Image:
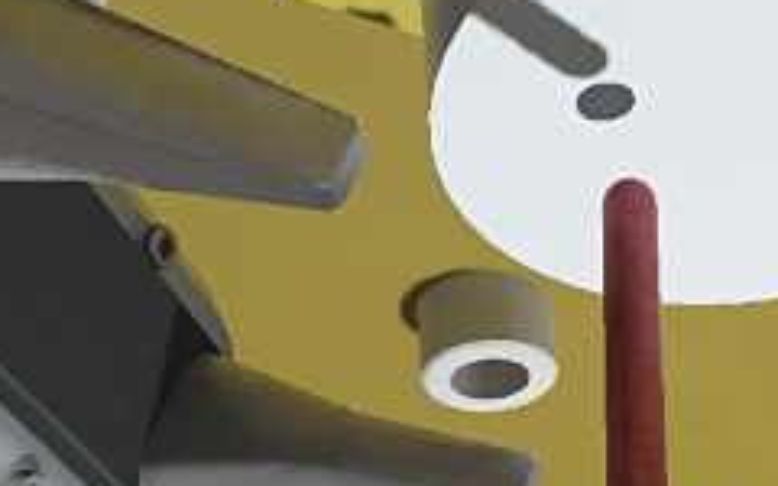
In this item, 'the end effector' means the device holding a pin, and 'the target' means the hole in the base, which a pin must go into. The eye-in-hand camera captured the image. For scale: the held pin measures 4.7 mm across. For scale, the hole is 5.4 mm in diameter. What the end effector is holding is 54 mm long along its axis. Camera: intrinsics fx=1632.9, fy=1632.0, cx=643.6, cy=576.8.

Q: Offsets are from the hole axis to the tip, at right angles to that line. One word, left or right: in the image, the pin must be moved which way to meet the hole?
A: left
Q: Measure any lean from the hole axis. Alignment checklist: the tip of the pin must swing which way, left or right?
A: left
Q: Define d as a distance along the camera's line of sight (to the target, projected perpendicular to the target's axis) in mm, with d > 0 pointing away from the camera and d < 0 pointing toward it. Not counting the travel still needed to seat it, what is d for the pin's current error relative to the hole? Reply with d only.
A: -2.1
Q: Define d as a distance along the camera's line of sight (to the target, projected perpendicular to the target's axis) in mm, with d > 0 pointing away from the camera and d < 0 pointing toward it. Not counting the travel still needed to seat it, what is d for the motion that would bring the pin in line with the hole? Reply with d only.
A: 2.1
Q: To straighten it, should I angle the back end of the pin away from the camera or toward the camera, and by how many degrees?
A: Away from the camera, 4.9 degrees
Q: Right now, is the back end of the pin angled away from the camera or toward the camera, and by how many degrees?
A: Toward the camera, 4.9 degrees
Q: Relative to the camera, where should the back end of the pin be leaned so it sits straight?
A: Away from the camera
